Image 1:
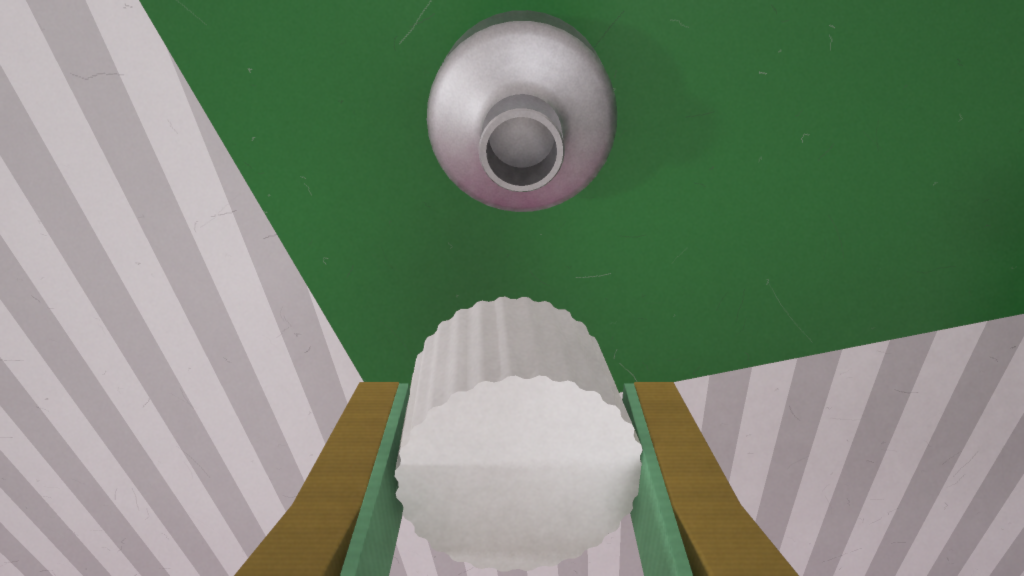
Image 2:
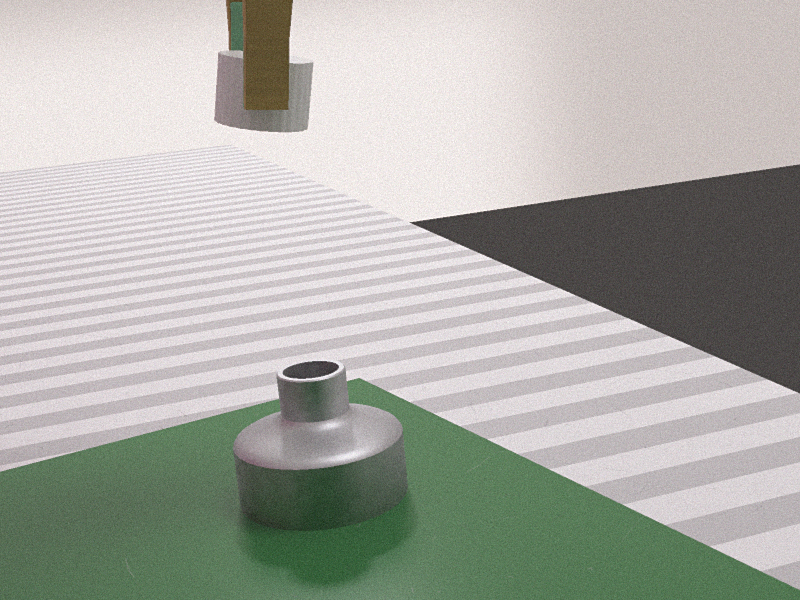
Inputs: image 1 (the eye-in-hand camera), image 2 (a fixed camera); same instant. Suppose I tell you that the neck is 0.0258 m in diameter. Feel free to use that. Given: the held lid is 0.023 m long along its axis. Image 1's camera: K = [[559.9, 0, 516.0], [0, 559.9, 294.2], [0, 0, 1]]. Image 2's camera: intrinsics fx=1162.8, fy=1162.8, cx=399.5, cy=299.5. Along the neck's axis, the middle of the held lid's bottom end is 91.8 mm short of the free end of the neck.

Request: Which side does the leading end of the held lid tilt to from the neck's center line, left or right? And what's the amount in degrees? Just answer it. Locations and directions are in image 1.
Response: left, 5°

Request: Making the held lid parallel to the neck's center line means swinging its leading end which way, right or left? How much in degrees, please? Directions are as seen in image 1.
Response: right, 5°

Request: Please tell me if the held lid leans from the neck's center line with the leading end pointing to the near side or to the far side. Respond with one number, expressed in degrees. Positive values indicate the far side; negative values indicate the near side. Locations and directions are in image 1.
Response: +10

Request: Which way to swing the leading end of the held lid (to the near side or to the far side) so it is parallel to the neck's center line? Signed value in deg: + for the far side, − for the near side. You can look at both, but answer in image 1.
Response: -10

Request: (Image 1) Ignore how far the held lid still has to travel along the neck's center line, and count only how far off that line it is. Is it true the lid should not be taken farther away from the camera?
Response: Yes
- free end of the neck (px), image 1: [521, 152]
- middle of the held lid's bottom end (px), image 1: [510, 384]
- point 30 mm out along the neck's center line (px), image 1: [521, 193]
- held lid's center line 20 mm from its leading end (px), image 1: [519, 464]
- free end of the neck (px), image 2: [310, 369]
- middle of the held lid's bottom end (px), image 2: [261, 124]
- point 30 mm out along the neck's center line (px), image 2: [302, 291]
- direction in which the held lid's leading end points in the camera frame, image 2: [-0.11, 0.95, 0.28]
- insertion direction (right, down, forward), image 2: [0.09, 0.97, 0.25]
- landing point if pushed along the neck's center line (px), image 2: [289, 371]
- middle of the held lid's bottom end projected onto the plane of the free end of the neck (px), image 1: [516, 177]
